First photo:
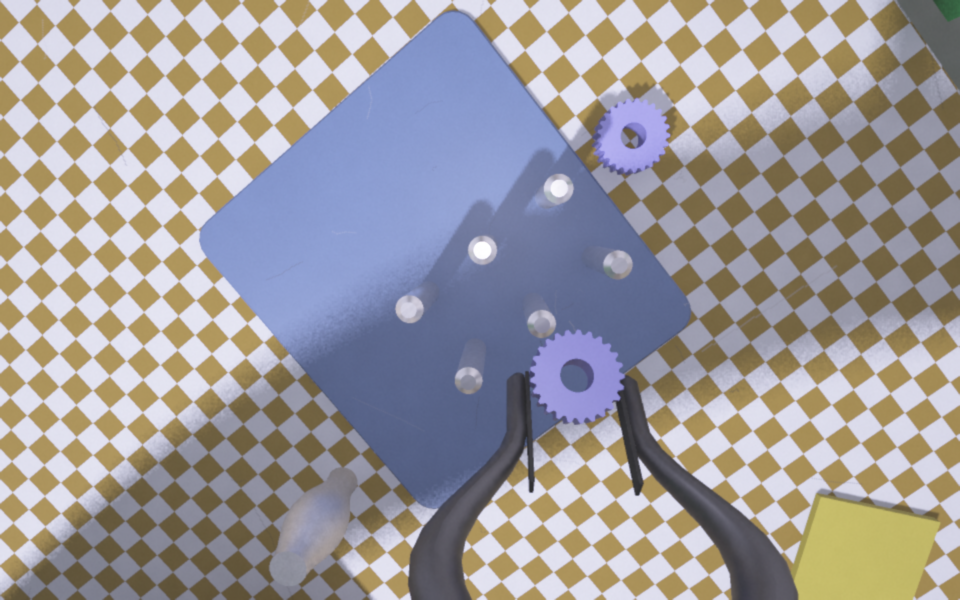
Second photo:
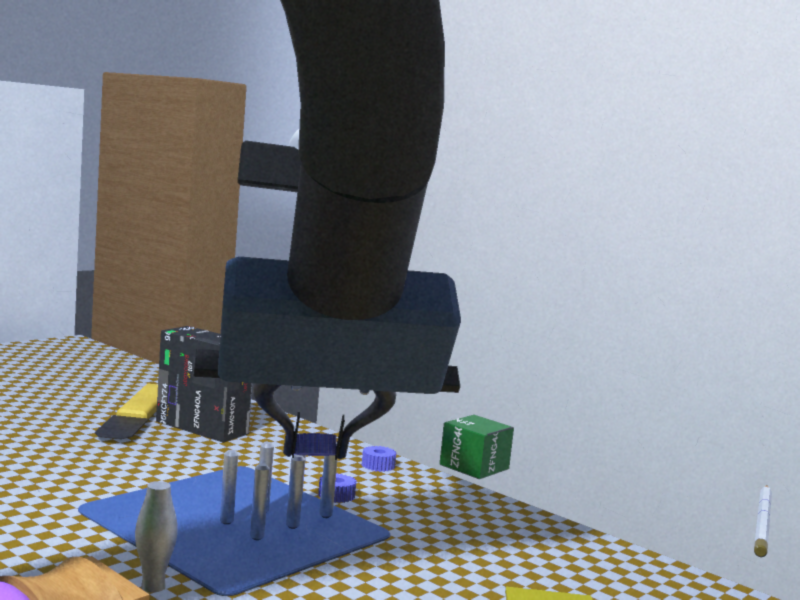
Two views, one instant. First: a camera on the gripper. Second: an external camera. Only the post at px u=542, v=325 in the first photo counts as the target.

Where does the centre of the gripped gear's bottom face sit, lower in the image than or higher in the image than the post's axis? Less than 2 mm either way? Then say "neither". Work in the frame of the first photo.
lower
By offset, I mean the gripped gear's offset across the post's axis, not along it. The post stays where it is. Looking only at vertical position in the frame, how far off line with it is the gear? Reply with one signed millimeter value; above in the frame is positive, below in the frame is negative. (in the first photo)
-14.0 mm
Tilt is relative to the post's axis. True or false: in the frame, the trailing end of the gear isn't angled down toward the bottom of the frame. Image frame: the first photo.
True
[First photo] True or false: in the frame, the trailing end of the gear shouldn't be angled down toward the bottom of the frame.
False
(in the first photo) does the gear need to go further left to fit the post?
yes
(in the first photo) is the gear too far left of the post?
no
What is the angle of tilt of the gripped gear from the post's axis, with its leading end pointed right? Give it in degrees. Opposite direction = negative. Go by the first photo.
0.6
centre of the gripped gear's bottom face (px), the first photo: (571, 380)
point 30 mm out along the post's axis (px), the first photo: (552, 350)
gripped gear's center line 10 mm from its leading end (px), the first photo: (576, 375)
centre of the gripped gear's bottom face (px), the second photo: (314, 454)
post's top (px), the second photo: (298, 455)
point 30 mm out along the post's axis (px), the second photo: (302, 404)
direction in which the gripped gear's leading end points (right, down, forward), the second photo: [-0.01, 0.97, -0.23]
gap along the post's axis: 6.0 mm
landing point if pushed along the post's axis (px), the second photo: (314, 464)
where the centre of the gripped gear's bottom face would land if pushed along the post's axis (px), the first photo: (569, 374)
